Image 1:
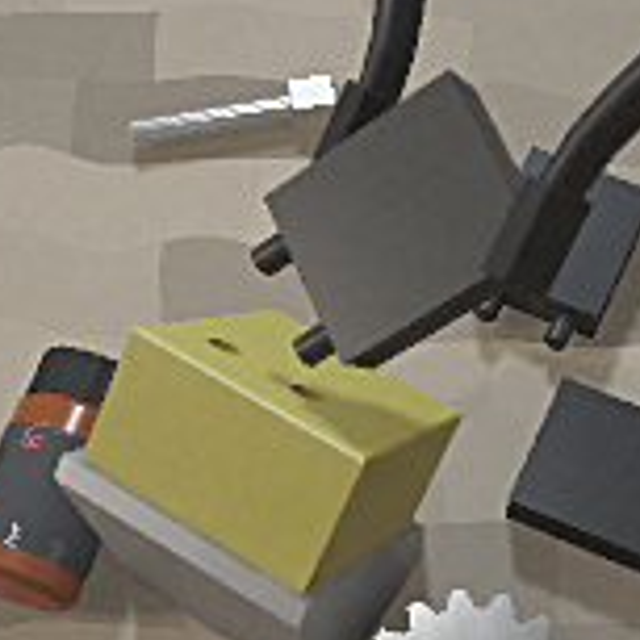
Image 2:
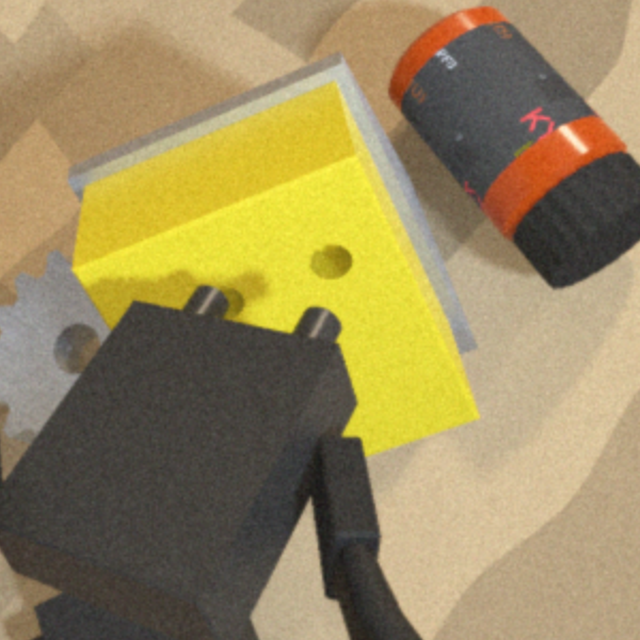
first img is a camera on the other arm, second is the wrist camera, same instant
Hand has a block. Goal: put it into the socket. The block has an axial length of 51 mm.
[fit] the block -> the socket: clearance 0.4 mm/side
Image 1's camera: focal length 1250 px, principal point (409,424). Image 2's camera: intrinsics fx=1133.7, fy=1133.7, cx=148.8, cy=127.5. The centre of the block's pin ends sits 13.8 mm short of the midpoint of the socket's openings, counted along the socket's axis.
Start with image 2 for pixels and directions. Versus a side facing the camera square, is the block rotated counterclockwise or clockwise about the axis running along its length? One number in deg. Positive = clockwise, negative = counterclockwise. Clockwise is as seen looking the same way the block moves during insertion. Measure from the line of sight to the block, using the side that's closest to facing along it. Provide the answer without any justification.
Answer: -35
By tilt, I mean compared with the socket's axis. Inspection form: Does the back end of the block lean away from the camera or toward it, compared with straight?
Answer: The back end leans 13° away from the camera.
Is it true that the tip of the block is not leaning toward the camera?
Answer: No
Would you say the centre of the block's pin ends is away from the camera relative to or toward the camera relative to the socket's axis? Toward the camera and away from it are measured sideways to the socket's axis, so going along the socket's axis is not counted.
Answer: Toward
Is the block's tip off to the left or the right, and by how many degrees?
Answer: The right, 30°
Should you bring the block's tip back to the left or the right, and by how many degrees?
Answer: The left, 30°
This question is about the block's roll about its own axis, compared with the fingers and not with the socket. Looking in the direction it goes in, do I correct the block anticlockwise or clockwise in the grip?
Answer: clockwise
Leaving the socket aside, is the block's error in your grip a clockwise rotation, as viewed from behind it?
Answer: No
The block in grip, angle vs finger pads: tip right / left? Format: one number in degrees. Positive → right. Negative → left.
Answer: 29
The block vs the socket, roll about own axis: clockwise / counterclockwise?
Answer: Clockwise
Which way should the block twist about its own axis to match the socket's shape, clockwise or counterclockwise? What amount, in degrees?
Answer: 11° counterclockwise
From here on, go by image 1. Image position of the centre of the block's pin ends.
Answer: (280,308)
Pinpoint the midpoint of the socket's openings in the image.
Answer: (266,369)
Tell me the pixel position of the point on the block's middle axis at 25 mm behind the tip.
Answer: (388,239)
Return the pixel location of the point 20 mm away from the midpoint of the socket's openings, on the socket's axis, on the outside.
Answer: (305,277)
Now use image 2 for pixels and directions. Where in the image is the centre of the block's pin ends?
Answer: (267,307)
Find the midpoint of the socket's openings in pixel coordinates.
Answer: (276,283)
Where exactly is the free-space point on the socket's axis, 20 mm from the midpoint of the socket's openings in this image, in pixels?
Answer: (285,358)
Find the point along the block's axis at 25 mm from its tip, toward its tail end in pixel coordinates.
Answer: (191,431)
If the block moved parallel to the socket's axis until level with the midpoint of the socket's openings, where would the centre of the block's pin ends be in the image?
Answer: (262,257)
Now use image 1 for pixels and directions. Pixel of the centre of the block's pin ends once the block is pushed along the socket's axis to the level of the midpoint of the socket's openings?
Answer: (253,373)
